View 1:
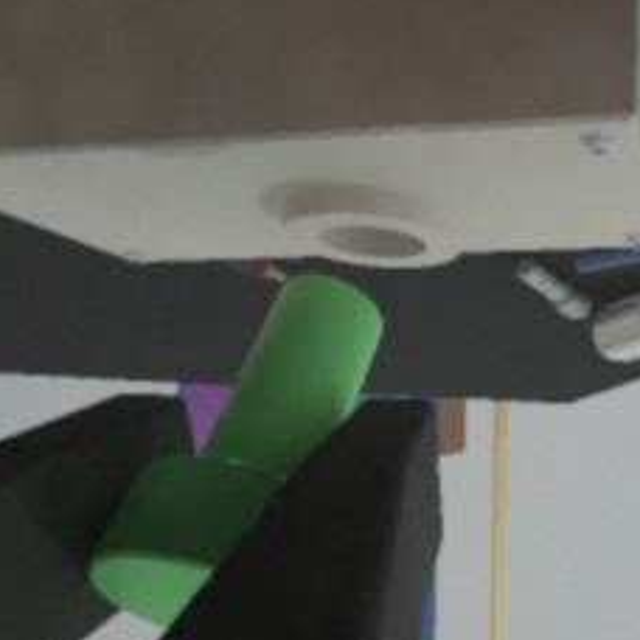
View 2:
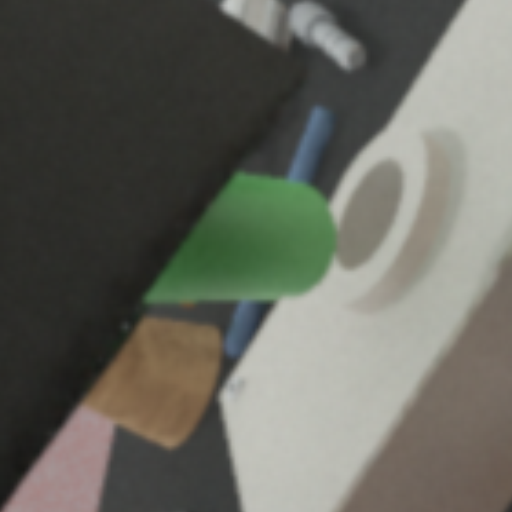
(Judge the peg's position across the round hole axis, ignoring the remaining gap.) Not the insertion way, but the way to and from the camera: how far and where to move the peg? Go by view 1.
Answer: 15.7 mm farther from the camera
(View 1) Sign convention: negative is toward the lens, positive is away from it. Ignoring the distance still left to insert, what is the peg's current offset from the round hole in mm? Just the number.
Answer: -15.7
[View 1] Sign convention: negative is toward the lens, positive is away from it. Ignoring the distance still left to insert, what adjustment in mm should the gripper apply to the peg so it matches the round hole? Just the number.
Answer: 15.7
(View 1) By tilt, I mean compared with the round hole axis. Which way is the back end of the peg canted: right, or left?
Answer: It's canted left.
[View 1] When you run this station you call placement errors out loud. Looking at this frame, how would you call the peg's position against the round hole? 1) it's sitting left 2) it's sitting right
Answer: 1
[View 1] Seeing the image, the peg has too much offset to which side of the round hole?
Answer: The left
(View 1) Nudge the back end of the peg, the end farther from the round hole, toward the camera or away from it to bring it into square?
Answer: Away from it
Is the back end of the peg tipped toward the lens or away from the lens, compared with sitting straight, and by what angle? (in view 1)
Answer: Toward the lens, 31.0°
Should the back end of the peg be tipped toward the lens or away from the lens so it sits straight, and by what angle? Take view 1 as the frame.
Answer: Away from the lens, 31.0°
